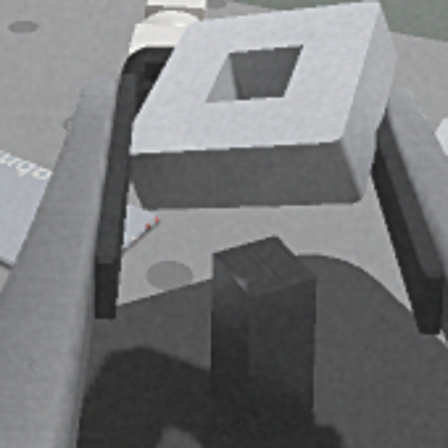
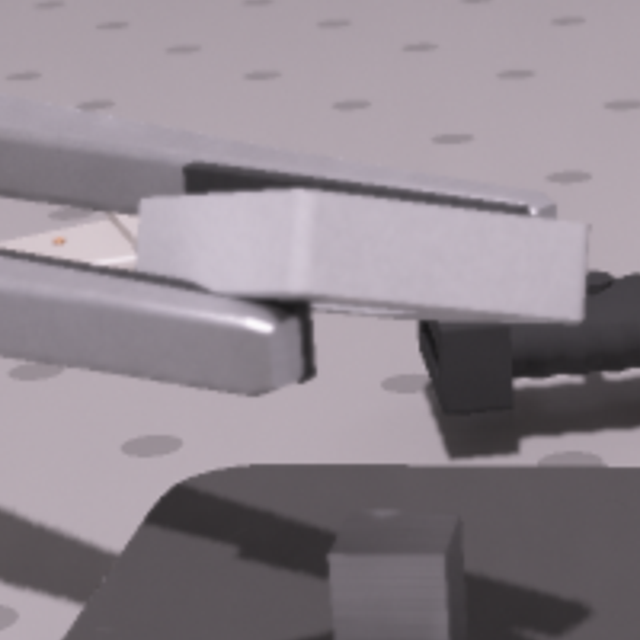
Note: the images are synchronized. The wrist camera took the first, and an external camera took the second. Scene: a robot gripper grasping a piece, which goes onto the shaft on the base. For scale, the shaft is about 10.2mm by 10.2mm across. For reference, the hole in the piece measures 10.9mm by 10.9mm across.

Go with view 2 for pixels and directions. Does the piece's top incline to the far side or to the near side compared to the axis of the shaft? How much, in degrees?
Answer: far side, 19 deg
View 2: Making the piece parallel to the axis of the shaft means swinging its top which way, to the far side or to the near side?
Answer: near side
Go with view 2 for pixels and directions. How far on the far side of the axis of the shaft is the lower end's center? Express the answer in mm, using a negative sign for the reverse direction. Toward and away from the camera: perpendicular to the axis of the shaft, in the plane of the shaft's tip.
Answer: +0.9
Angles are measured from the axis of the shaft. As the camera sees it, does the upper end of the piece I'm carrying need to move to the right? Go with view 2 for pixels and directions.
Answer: No
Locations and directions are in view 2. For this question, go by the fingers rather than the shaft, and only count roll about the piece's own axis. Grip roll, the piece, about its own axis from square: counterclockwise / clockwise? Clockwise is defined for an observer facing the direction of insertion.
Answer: clockwise
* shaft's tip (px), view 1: (263, 264)
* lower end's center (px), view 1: (275, 129)
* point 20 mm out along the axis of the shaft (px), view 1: (267, 123)
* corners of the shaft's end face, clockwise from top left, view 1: (212, 252), (276, 235), (317, 277), (250, 297)
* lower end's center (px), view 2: (353, 309)
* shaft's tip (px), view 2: (395, 532)
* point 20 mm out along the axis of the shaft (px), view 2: (382, 316)
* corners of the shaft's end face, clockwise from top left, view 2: (349, 510), (461, 511), (444, 555), (328, 554)
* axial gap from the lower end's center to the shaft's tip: 20.6 mm
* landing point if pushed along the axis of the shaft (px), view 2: (367, 530)
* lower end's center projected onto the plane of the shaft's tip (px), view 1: (271, 277)
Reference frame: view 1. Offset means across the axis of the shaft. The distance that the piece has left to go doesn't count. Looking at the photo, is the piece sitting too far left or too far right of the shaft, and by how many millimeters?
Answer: Too far right, 1.0 mm
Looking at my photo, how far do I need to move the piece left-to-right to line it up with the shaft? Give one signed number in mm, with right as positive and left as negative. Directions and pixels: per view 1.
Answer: -1.0 mm
